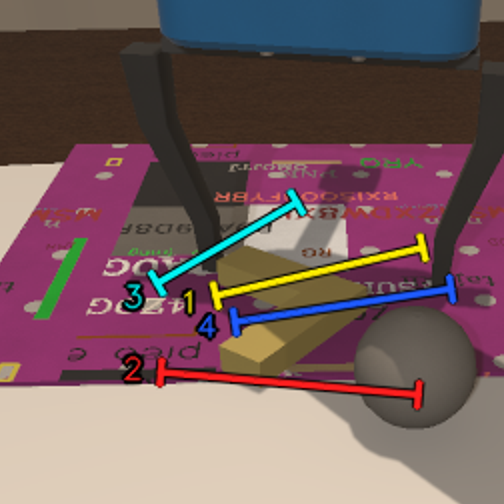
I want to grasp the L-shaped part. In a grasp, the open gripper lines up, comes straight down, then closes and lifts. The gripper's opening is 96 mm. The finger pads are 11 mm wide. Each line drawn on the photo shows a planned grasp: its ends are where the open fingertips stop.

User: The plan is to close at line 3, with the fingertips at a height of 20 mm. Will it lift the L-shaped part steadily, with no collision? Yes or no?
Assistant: No
